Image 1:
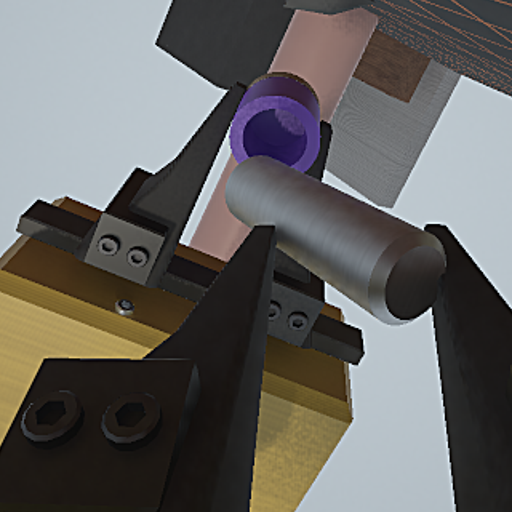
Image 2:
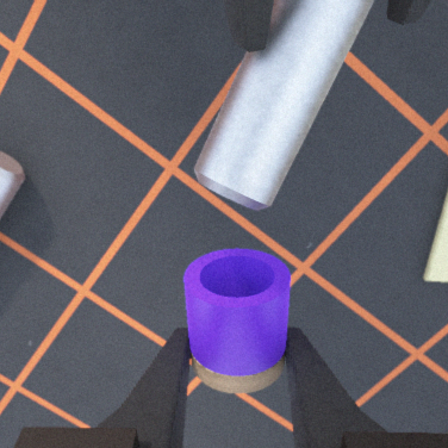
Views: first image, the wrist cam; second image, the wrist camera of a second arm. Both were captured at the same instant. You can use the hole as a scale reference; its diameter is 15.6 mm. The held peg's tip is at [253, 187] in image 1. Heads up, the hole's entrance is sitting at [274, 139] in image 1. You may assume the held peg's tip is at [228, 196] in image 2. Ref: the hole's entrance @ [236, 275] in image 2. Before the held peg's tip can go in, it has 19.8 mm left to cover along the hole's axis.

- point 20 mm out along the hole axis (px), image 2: [236, 184]
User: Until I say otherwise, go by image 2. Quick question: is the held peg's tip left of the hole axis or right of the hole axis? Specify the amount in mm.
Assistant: left, 1.4 mm
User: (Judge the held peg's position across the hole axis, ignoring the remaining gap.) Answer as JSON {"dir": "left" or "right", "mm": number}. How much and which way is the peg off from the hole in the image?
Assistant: {"dir": "left", "mm": 1.4}
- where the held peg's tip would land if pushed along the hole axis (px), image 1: [261, 154]
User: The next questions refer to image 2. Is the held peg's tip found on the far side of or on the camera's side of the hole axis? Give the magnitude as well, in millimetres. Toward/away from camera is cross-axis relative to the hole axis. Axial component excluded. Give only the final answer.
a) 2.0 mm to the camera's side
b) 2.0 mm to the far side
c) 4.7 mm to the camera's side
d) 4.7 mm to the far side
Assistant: c
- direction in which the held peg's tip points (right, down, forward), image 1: [-0.52, -0.25, 0.82]
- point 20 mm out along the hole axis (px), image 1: [268, 172]
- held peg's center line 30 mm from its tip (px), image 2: [311, 21]
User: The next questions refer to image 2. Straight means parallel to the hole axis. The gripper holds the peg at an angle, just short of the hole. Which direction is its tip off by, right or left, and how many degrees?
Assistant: Left, 27 degrees
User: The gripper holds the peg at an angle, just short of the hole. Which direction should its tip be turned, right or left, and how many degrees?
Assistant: Right, 27 degrees
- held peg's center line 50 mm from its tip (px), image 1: [407, 278]
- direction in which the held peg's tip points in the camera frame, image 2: [-0.42, 0.87, 0.26]
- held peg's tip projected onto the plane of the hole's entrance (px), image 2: [229, 288]
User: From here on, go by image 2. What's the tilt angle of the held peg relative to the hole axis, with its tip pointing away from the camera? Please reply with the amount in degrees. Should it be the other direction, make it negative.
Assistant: -20
